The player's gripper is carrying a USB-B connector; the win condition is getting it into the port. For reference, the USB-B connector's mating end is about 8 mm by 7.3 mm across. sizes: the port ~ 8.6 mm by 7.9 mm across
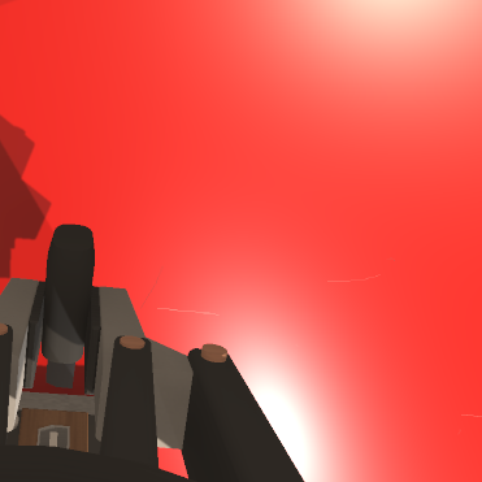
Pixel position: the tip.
(59, 375)
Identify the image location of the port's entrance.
(53, 440)
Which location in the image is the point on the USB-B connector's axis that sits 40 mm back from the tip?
(70, 266)
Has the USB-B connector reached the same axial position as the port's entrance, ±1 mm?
no
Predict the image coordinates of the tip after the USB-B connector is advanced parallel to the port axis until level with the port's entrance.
(55, 418)
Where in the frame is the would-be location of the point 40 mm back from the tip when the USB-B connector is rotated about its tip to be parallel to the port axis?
(70, 266)
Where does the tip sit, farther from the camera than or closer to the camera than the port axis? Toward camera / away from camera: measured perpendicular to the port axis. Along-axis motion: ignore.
farther
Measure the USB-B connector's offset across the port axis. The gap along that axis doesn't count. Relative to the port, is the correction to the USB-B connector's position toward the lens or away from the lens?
Toward the lens
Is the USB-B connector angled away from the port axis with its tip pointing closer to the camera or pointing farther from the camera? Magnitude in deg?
0°
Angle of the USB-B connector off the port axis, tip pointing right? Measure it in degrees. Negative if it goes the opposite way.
0
